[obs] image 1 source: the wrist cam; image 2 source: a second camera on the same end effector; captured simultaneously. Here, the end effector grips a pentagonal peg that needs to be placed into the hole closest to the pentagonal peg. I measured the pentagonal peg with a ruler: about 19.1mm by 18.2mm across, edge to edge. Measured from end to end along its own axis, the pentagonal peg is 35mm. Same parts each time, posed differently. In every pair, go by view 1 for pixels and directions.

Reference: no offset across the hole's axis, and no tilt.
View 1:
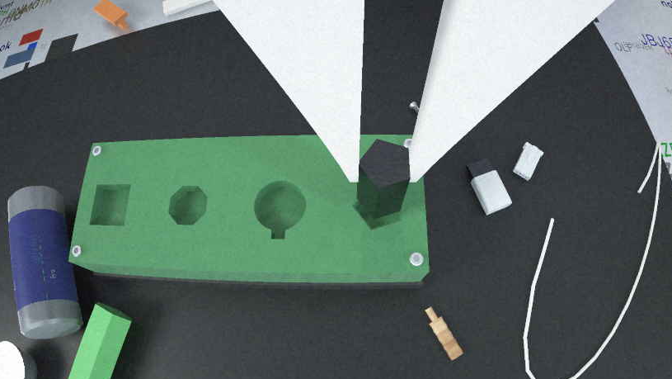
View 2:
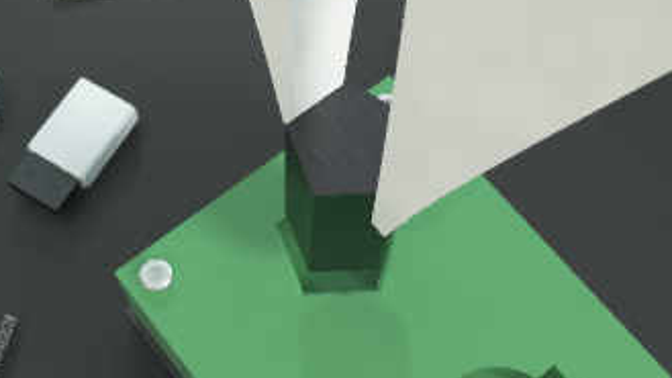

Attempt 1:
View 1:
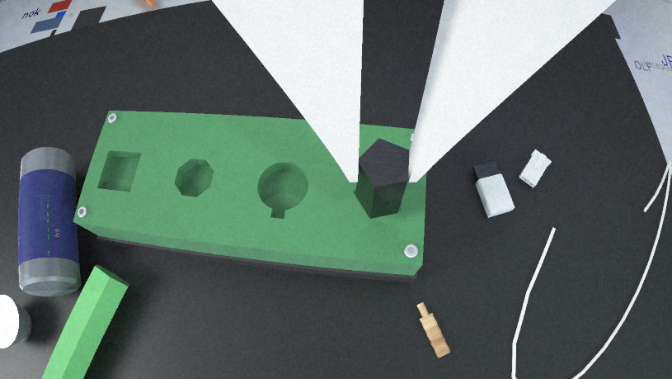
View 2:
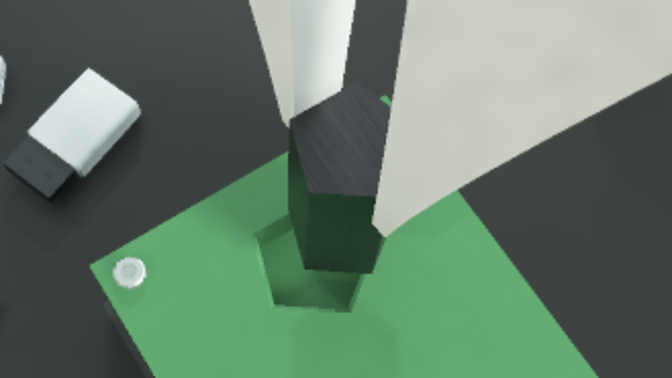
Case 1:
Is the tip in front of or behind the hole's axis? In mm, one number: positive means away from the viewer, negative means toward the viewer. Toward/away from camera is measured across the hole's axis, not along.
-5.2

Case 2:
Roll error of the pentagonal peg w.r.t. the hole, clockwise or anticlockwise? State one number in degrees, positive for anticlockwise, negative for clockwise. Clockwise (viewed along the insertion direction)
0
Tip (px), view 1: (379, 198)
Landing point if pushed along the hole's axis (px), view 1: (378, 205)

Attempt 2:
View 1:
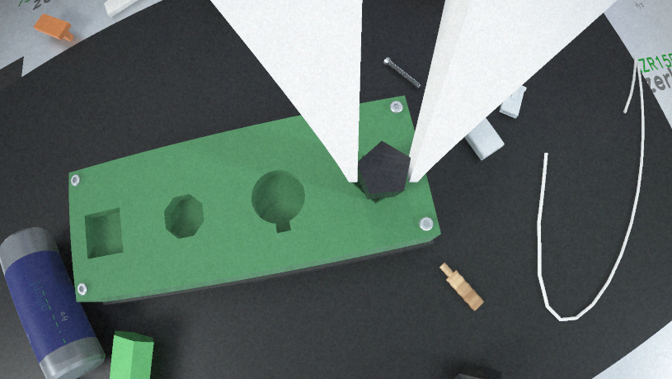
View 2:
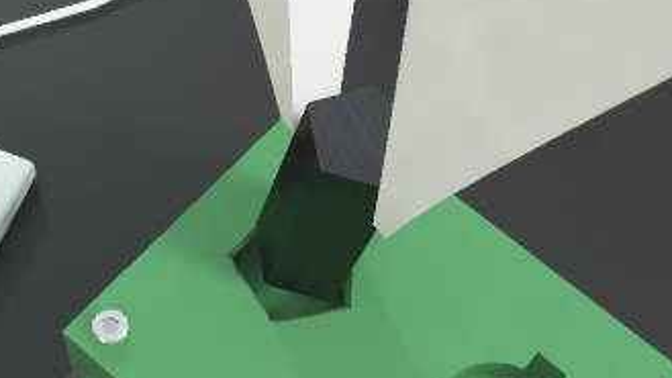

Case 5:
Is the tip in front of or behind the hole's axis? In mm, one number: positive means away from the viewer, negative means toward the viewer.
-1.9

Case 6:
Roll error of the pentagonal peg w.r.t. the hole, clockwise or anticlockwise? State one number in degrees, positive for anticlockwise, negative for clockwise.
-25
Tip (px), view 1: (379, 179)
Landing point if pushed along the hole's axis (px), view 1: (378, 180)

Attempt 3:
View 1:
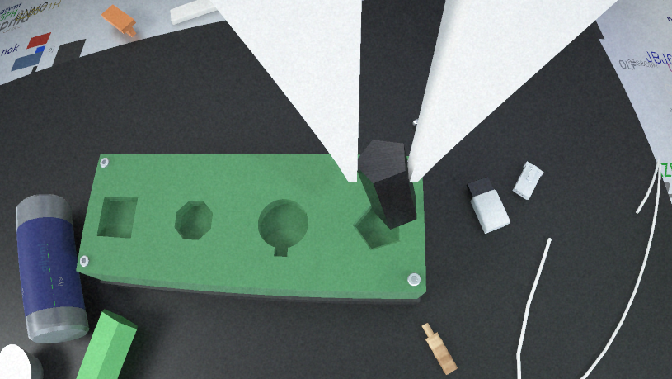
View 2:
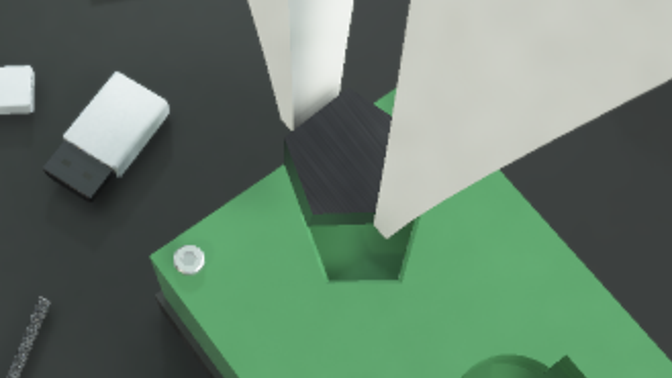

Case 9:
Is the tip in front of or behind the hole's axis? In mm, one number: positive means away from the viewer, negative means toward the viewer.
+3.6

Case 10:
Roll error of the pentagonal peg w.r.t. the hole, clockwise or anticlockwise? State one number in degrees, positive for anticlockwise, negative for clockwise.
+1
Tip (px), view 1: (396, 208)
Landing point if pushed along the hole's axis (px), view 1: (393, 221)

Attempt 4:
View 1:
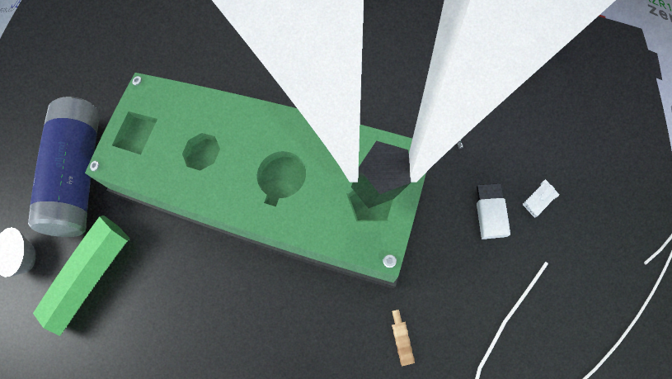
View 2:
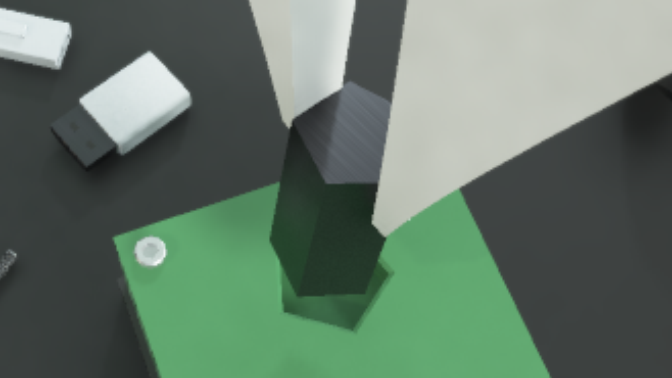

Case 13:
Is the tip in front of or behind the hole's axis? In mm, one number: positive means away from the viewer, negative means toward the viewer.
+2.2

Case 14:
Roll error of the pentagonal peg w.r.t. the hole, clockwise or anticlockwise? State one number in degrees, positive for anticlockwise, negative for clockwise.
+20
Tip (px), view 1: (374, 186)
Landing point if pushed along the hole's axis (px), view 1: (373, 195)

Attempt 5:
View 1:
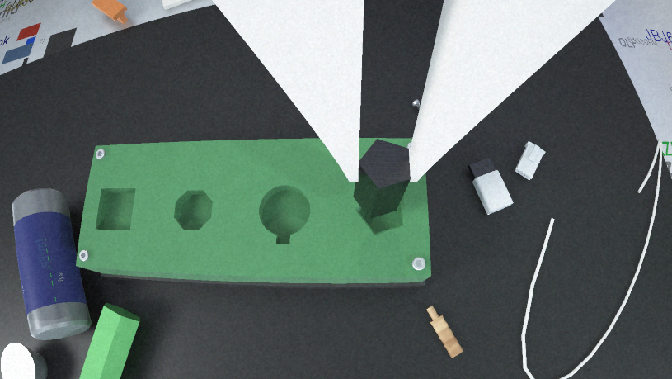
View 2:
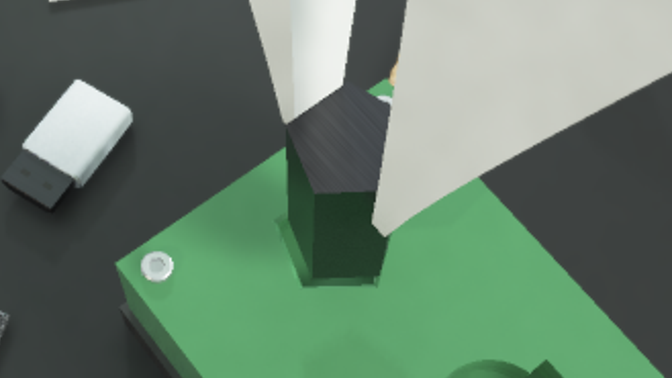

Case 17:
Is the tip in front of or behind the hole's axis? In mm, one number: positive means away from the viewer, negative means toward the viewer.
+1.4

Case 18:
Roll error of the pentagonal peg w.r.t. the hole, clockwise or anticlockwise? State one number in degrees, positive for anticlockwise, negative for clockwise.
0
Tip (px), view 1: (376, 197)
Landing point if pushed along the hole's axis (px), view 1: (375, 205)
